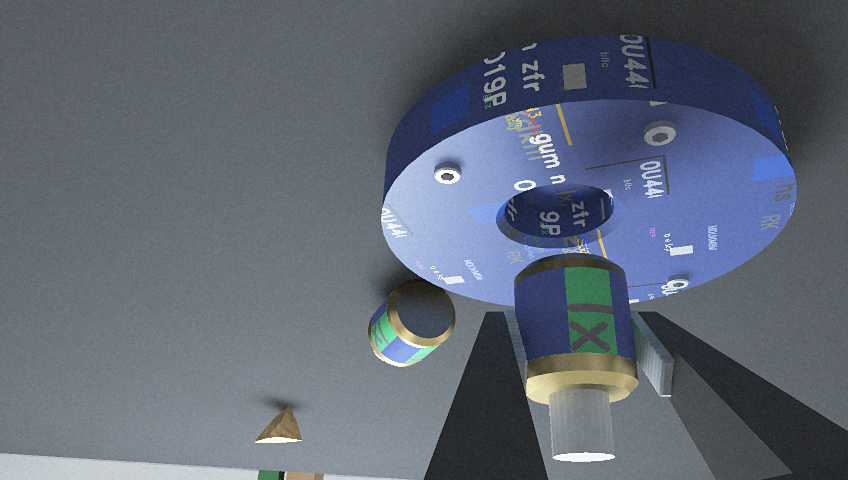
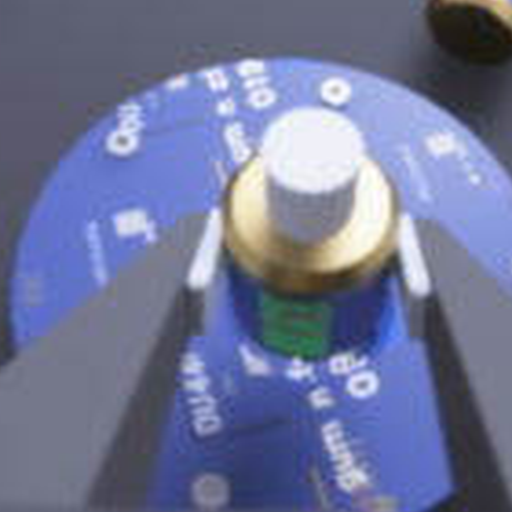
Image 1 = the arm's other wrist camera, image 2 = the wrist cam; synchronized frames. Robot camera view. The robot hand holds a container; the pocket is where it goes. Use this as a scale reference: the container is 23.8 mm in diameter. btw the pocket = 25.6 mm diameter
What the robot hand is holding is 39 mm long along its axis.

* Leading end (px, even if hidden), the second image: [308, 295]
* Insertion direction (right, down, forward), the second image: [-0.01, 0.62, 0.78]
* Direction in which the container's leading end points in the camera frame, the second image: [0.01, 0.67, 0.75]
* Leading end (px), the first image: [568, 271]
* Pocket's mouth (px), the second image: [309, 307]
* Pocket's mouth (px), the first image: [558, 218]
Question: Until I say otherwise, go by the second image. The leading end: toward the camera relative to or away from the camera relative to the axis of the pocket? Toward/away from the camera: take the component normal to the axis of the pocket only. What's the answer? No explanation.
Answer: Toward
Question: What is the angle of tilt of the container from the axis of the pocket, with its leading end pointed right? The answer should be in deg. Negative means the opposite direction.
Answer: 2
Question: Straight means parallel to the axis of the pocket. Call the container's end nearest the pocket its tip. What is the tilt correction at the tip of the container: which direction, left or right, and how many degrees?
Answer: Left, 2°
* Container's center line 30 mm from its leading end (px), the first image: [579, 409]
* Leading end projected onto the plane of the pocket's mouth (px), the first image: [563, 208]
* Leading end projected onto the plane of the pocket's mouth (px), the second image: [305, 331]
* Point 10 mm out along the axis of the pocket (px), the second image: [311, 284]
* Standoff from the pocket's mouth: 16.3 mm
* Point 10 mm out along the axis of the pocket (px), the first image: [561, 256]
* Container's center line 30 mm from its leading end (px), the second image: [311, 190]
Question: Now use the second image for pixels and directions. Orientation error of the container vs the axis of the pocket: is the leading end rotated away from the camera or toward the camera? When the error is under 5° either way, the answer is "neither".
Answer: neither
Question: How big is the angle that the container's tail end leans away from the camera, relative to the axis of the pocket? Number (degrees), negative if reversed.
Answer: 3
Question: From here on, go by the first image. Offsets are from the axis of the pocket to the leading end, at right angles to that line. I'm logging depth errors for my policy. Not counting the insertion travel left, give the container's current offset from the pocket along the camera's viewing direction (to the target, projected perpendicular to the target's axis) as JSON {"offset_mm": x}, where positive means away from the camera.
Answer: {"offset_mm": -4.4}
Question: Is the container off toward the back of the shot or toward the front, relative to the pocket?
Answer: Toward the front
